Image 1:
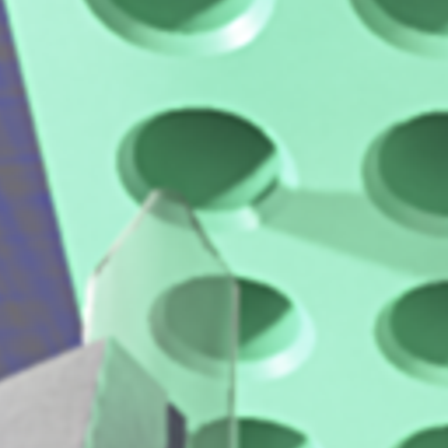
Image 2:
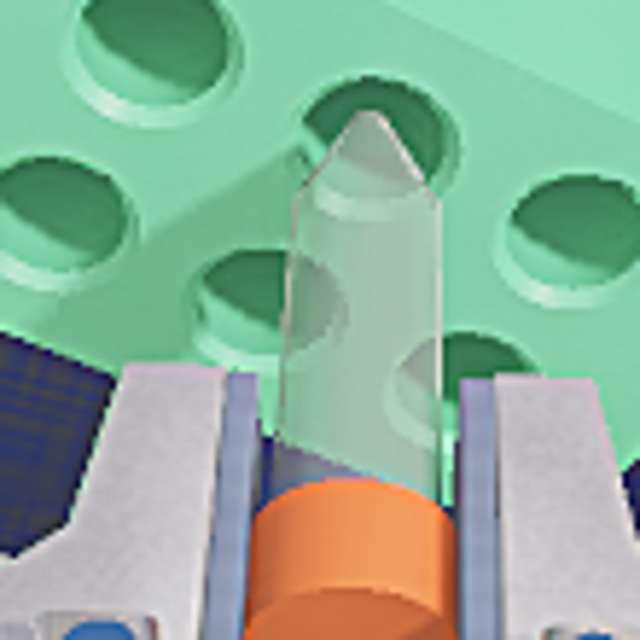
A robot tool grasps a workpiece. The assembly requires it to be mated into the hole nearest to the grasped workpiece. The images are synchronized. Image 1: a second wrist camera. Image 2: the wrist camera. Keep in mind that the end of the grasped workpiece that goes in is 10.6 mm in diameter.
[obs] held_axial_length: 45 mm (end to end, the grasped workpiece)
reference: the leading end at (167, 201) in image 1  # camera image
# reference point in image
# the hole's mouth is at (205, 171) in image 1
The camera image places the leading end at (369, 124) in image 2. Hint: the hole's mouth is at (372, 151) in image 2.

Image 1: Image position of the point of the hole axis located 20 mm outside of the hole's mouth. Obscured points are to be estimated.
(167, 385)
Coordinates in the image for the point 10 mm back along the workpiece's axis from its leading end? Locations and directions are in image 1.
(162, 297)
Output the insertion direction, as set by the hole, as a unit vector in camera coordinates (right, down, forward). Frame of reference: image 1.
[0.11, -0.75, 0.65]
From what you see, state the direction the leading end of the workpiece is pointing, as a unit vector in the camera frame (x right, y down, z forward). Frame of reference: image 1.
[0.00, -0.71, 0.71]
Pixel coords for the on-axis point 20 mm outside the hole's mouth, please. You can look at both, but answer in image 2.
(366, 323)
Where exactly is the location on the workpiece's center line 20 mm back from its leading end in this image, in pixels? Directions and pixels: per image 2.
(361, 325)
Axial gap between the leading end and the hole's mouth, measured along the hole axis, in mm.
1 mm
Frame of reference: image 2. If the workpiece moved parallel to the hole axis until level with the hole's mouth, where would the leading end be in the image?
(369, 113)
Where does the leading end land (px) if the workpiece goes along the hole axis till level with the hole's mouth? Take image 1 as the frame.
(169, 188)
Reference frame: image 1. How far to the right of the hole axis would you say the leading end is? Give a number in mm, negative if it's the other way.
-2
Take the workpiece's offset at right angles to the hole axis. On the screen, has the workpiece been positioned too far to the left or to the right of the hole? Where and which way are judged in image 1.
It has been positioned too far to the left.
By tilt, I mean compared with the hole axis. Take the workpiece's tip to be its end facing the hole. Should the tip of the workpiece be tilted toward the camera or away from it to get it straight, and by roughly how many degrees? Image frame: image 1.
Toward the camera, 5.1°
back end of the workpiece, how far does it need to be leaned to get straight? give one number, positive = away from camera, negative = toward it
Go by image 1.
+5.1°
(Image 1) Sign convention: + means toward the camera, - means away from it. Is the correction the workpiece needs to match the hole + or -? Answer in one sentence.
The correction is +.
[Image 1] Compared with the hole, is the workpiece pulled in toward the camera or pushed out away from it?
Pushed out
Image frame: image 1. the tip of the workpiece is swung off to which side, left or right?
left
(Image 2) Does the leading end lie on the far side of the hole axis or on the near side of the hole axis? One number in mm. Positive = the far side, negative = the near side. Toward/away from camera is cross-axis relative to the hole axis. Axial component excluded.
-3
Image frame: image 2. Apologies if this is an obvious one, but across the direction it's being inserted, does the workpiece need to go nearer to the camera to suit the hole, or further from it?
further
